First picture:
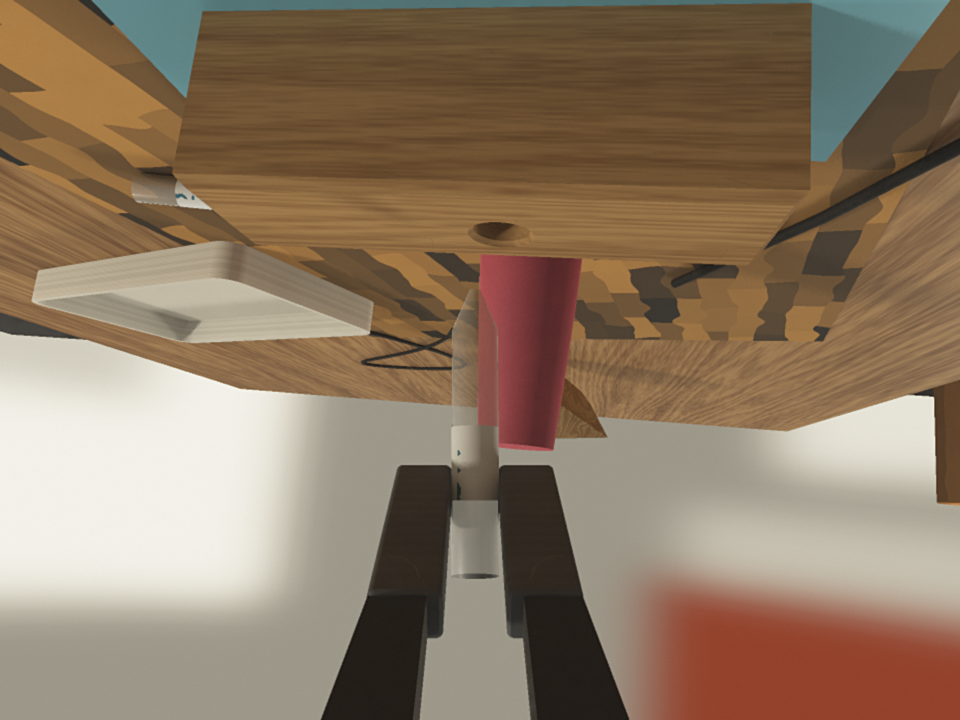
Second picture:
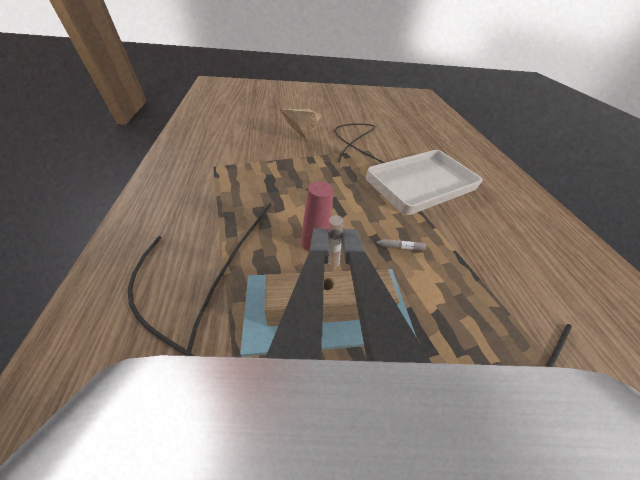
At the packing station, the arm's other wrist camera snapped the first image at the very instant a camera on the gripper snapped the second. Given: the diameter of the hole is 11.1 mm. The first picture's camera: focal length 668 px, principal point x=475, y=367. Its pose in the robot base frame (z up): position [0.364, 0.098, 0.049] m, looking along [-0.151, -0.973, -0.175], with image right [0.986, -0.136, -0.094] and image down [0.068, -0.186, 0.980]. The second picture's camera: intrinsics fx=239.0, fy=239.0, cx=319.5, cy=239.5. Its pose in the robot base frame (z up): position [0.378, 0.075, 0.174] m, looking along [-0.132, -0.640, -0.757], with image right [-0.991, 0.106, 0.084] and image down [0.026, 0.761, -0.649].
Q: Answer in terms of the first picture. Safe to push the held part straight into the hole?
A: No. Swing the held part's back end 5 deg left, pivoting on its tip. Move the held part 0.0041 m right and 0.0100 m toward the camera. Then push it straight in.
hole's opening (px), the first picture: x=501, y=235
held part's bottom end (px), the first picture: x=475, y=290
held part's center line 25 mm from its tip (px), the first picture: x=475, y=410
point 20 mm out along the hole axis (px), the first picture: x=491, y=335
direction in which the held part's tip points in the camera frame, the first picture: [0.00, -0.98, 0.19]
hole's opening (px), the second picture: x=327, y=283
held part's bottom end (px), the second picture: x=333, y=268
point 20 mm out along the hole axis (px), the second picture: x=329, y=270
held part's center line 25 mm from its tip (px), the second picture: x=334, y=250
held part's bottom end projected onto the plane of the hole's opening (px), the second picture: x=332, y=273
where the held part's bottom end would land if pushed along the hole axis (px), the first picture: x=478, y=251
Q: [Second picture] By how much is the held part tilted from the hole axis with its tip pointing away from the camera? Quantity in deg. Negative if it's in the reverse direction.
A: +2
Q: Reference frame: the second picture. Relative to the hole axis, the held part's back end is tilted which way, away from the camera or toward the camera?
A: toward
